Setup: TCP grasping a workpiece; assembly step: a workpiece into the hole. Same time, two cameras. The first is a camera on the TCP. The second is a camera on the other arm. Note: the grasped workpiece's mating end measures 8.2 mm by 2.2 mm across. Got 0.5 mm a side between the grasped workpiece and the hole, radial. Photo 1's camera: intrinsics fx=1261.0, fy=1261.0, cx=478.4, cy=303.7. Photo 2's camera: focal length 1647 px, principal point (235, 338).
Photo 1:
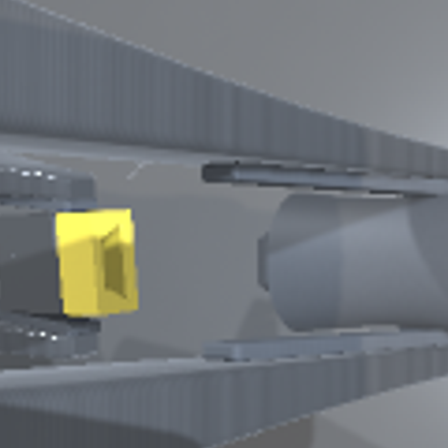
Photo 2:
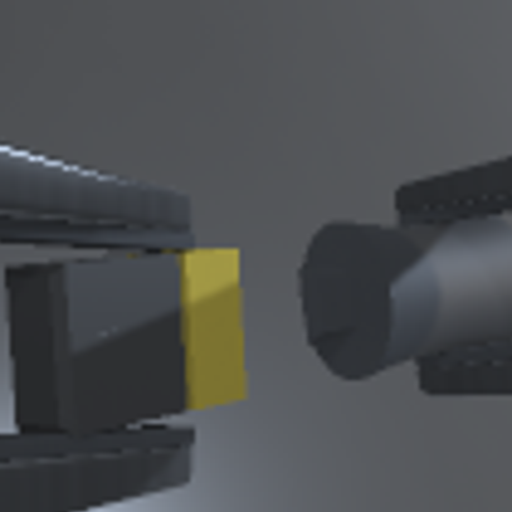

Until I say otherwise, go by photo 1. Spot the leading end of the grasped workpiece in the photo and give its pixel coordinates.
(263, 262)

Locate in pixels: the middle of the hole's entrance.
(114, 262)

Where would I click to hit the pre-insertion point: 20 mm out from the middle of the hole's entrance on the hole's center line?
(214, 262)

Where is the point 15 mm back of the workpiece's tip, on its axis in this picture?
(350, 262)

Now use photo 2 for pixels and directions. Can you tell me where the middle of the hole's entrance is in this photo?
(213, 323)

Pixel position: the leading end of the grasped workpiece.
(311, 306)

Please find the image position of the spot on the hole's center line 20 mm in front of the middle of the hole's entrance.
(332, 305)

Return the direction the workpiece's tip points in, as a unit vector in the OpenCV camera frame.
[-0.59, 0.10, -0.80]

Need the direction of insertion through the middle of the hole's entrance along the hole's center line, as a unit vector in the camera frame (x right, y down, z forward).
[-0.59, 0.10, -0.80]

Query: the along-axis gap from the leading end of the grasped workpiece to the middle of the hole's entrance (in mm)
24

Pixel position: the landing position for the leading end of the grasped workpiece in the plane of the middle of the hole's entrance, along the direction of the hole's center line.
(171, 328)

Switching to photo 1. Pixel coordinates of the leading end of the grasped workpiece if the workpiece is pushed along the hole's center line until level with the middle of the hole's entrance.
(144, 261)

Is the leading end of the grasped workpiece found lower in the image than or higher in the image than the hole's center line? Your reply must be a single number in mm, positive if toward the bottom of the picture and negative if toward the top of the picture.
0

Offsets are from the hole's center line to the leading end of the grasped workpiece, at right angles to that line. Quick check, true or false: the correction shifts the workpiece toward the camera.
True

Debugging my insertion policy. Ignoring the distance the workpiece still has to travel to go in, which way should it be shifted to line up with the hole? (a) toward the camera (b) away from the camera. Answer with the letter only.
a
